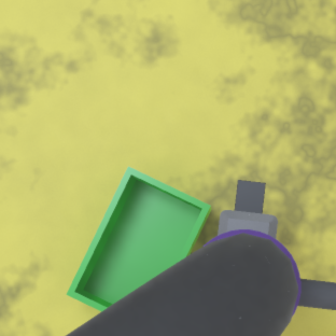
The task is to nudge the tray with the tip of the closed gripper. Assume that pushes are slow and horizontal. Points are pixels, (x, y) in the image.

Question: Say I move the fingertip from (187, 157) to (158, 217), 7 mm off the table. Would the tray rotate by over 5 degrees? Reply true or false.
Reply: false
